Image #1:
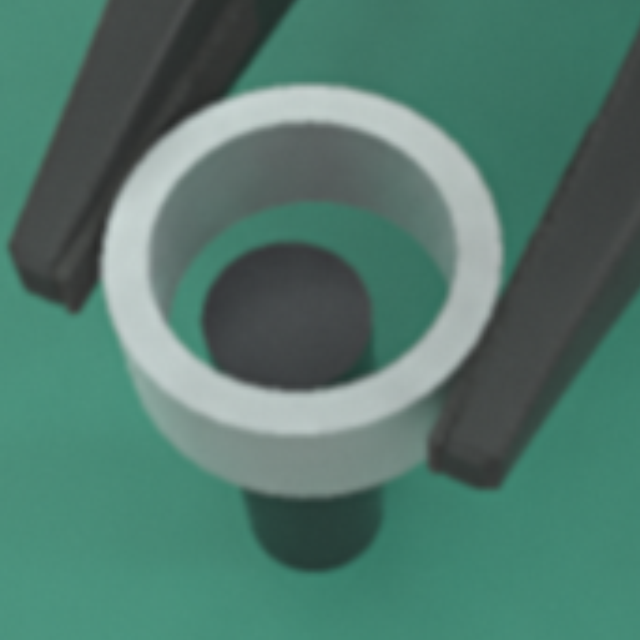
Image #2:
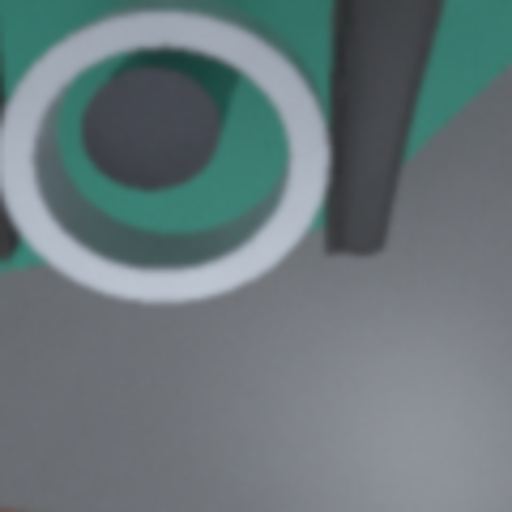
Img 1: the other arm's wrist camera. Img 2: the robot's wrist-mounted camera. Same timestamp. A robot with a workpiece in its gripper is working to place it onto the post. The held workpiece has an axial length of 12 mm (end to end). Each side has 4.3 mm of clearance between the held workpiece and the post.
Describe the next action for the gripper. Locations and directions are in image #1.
It's lined up and straight, so push it straight on.

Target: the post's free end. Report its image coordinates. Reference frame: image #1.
(286, 316)

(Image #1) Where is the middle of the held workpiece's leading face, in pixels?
(312, 326)

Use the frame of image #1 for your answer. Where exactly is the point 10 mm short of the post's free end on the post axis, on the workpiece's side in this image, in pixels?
(277, 252)

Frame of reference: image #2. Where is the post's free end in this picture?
(150, 130)

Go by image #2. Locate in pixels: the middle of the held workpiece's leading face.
(174, 132)

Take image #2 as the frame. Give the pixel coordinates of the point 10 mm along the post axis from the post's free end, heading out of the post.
(136, 155)

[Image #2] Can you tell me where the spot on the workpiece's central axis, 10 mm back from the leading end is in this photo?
(162, 157)

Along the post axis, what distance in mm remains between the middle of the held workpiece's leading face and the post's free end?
0.5 mm

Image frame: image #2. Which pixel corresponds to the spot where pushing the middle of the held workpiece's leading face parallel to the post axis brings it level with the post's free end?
(174, 131)

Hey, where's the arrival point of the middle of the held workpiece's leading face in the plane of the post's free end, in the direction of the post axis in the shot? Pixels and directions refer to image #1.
(312, 328)
